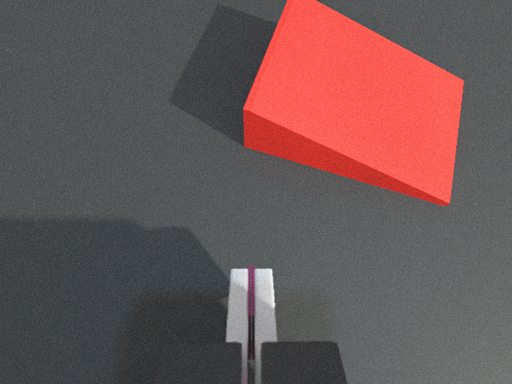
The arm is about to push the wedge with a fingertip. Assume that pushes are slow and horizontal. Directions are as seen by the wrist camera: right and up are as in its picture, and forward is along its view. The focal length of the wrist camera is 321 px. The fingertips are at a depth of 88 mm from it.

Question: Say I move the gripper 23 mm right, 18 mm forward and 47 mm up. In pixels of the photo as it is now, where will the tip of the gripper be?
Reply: (321, 129)

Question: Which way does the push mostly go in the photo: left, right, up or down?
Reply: up

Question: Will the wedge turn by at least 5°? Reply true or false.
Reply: false
